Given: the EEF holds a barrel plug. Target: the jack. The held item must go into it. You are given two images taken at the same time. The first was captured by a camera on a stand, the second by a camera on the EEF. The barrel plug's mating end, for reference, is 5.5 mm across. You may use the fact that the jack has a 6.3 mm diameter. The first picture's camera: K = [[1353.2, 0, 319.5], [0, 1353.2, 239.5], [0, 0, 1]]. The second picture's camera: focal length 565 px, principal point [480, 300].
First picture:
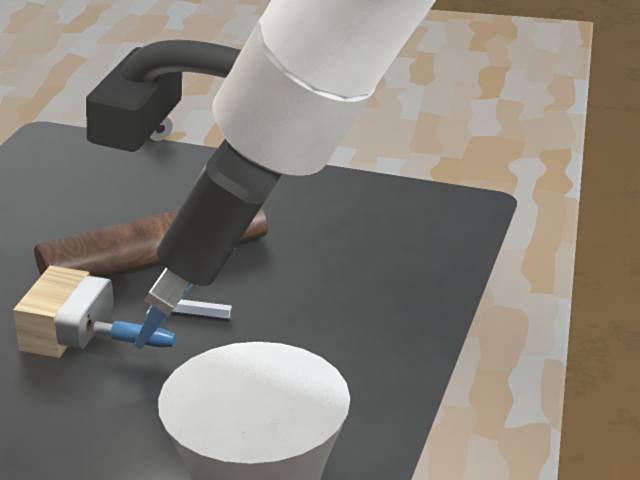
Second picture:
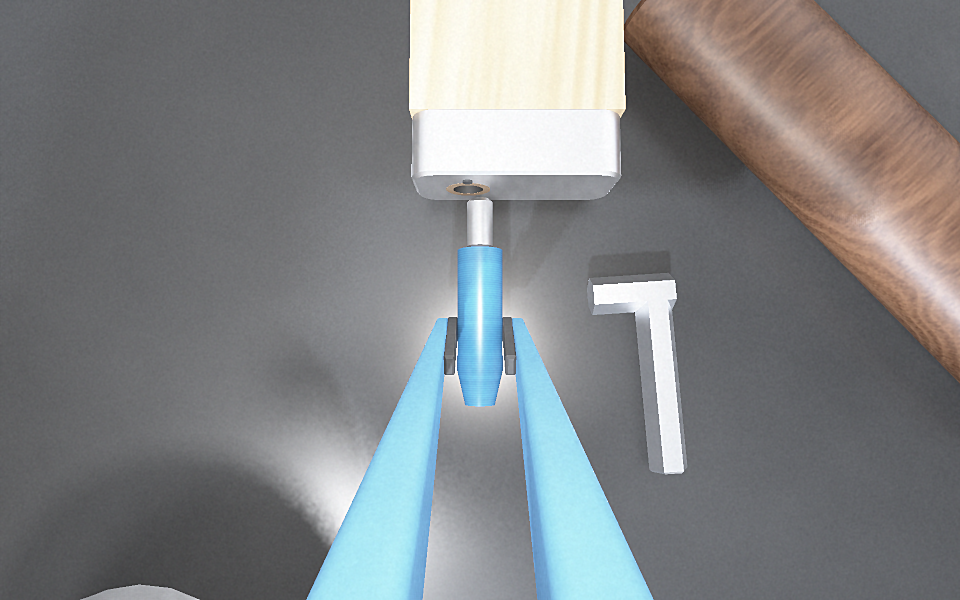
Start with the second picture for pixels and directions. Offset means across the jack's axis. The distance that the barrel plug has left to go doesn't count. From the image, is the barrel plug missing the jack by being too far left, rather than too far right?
No
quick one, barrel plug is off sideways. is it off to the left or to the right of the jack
to the right
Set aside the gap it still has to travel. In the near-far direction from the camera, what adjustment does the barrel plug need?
Move it nearer the camera.
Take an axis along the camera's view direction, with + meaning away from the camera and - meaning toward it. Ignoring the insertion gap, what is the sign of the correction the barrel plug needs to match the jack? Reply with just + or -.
-
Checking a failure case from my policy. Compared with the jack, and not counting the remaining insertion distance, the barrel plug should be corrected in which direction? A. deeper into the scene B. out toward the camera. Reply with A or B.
B
